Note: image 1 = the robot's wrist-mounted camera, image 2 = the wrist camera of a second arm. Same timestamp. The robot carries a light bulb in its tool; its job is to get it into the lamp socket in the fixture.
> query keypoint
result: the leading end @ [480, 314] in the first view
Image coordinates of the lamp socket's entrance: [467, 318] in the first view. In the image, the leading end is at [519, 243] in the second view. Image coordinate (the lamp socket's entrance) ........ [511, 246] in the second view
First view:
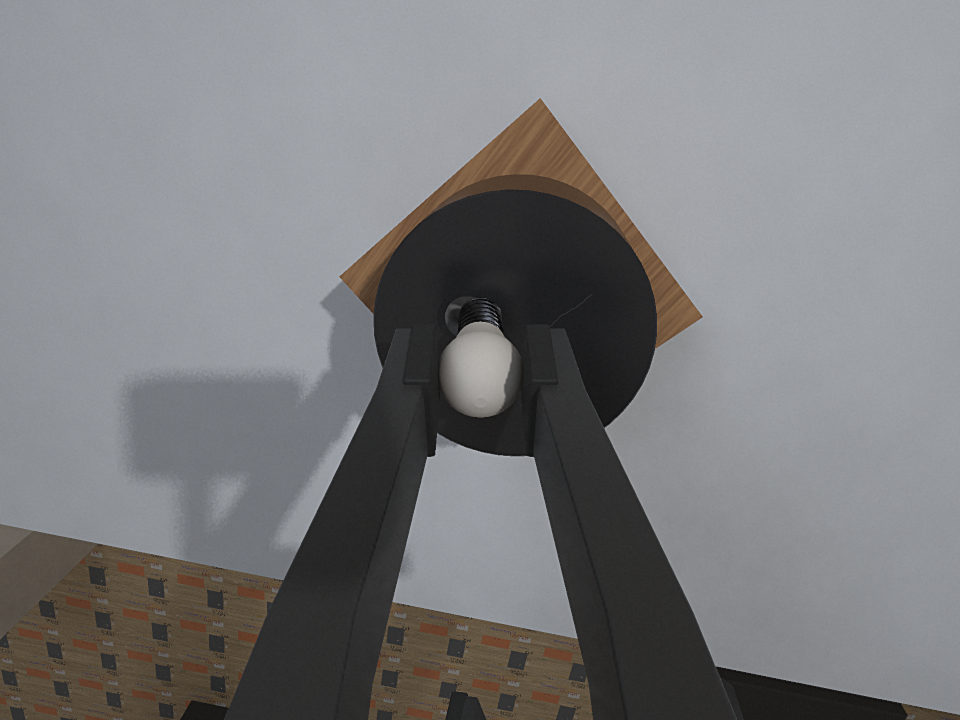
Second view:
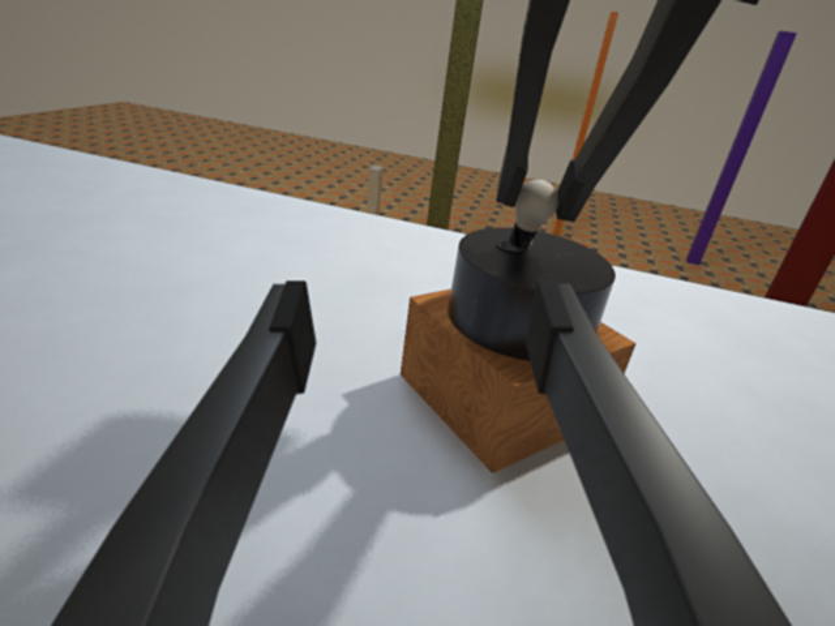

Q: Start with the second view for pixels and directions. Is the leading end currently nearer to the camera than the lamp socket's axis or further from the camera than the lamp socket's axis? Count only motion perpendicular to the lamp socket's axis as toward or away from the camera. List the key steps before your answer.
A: The second view: leading end at [519, 243], lamp socket at [511, 246]
The first view: leading end at [480, 314], lamp socket at [467, 318]
Let g be the gap along the axis, d the offset away from the second view's camera, and s the offset to the right in the second view
s ≈ 4.1 mm
In the second view it looks 2.6 mm out along the axis: 0.94 g + 0.35 d = 2.6
In the first view it looks -2.4 mm out along the axis: 0.35 g - 0.91 d - 0.21 s = -2.4
Solving: g = 1.9 mm, d = 2.4 mm
Final answer: Further

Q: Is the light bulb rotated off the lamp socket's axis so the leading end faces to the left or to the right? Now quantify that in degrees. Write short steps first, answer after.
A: Leading end at [519, 243]
30 mm back along its center line: [536, 200]
If it were straight, that would be at [531, 194]
The difference has a component of 6.9 px to the right
At about 1.81 px/mm, that's 6.9 / 1.81 = 3.8 mm
Its rear end leans asin(3.8 / 30) = 7° that way, so its leading end points to the left
Final answer: 7° left

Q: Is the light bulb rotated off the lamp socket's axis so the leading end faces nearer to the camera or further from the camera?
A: Further

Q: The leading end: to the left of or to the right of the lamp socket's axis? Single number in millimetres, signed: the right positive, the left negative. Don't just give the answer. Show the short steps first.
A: Leading end at [519, 243], lamp socket at [511, 246]
Gap along the axis ≈ 1.9 mm
Pushed straight in, it lands at [519, 246]
Its miss has a component of 6.9 px to the right
Scale that way ≈ 1.7 px/mm
Offset = 6.9 / 1.7 = 4.1 mm
Final answer: 4.1
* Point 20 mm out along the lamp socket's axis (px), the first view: [459, 340]
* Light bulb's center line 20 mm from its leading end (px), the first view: [480, 353]
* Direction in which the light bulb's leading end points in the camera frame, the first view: [0.00, -0.61, 0.79]
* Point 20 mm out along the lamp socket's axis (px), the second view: [519, 213]
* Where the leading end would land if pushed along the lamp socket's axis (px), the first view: [481, 312]
